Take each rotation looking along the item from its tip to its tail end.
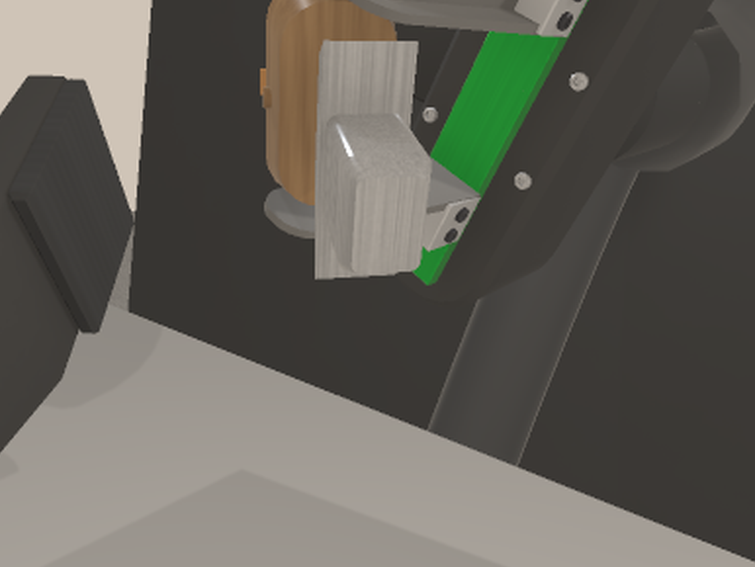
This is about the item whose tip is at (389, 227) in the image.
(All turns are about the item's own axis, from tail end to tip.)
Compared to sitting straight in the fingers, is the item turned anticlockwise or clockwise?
anticlockwise
